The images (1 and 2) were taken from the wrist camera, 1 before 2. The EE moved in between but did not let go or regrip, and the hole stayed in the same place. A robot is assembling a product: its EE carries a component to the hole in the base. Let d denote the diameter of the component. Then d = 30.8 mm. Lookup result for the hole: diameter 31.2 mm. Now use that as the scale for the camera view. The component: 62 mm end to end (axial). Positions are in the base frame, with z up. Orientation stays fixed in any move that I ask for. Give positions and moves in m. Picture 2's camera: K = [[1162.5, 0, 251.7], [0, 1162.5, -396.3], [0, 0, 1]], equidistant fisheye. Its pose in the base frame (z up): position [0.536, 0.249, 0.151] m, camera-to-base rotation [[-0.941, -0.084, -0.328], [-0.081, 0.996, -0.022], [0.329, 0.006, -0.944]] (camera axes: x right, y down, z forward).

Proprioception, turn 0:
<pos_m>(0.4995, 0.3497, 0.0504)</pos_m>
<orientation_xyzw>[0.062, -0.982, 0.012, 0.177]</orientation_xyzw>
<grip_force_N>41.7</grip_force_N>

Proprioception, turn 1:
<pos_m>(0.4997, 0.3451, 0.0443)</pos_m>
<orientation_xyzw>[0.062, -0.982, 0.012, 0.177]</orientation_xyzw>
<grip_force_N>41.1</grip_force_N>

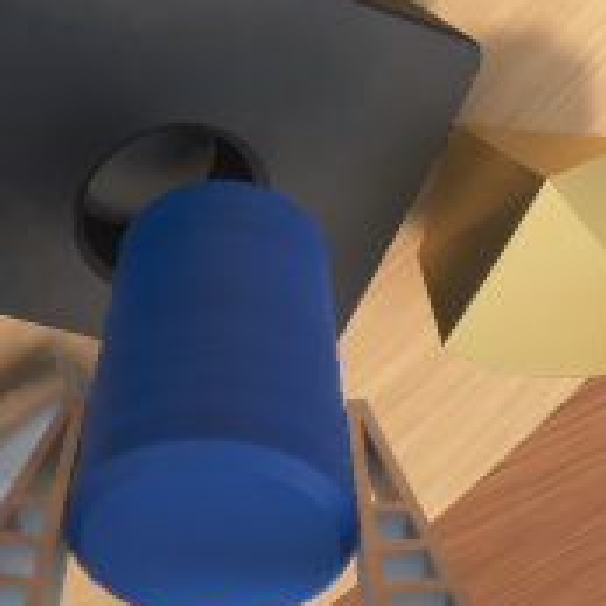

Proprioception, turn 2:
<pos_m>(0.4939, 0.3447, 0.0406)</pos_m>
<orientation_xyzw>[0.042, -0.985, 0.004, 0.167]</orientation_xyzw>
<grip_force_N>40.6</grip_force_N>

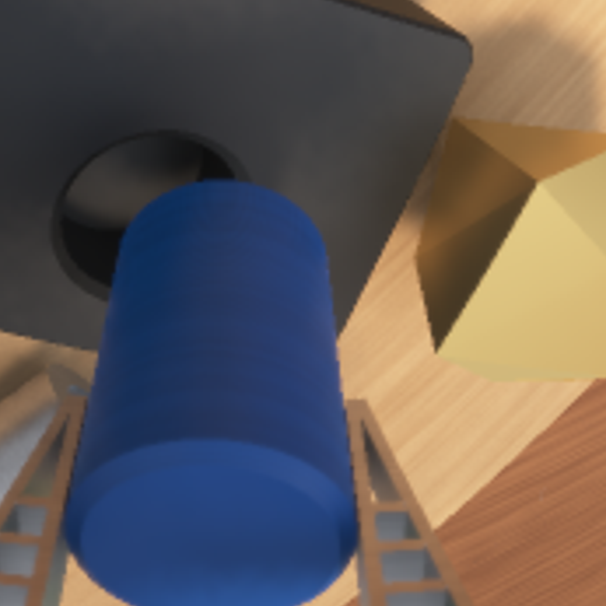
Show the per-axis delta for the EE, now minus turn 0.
(-0.0056, -0.0050, -0.0098)

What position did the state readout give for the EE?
(0.4939, 0.3447, 0.0406)
